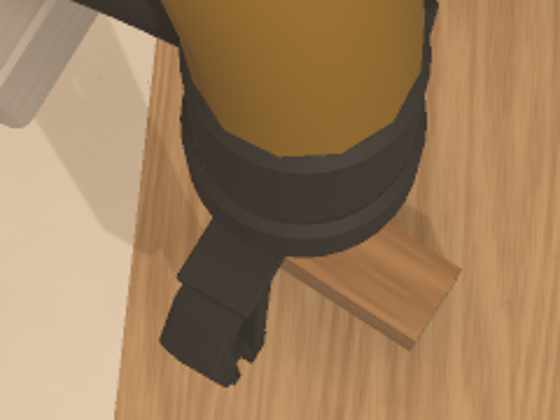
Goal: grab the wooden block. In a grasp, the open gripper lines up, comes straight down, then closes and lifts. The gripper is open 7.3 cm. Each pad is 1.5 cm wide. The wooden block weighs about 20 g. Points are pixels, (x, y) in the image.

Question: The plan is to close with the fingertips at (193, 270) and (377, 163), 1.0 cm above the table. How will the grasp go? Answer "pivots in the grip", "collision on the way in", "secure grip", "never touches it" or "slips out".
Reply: slips out
